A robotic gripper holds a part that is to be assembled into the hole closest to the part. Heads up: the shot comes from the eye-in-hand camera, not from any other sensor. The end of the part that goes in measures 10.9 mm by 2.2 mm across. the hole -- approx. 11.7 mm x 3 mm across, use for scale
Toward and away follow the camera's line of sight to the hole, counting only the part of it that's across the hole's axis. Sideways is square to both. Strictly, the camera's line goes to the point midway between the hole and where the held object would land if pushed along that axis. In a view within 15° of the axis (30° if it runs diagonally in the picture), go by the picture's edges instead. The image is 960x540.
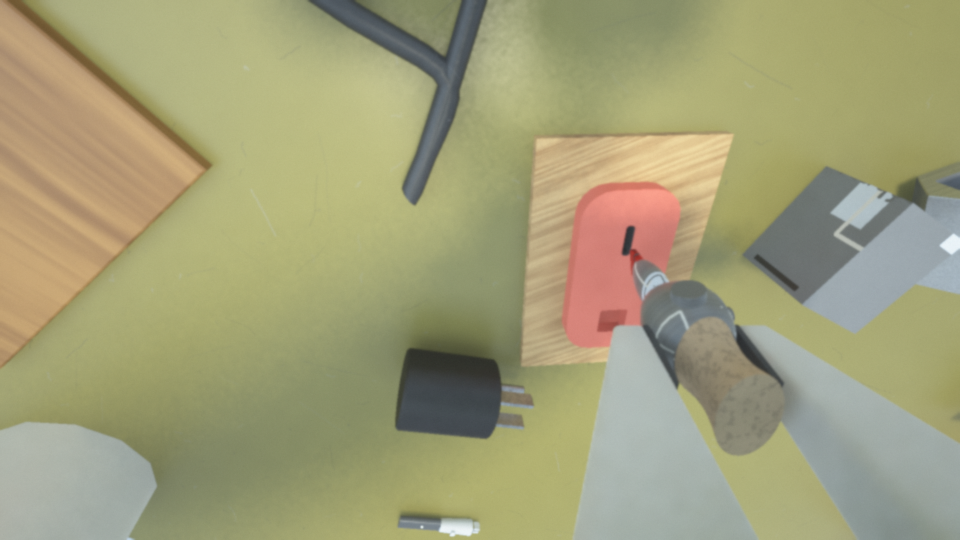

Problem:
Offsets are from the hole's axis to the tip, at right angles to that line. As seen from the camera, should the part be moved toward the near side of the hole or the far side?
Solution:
near
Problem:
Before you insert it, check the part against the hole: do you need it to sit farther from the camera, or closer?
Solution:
Closer
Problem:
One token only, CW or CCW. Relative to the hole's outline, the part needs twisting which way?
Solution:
CW
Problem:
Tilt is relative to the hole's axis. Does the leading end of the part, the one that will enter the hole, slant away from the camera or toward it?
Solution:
away
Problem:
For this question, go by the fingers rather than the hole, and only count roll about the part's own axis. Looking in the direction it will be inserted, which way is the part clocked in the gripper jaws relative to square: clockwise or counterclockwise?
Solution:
Counterclockwise
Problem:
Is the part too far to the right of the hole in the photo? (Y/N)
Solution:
N
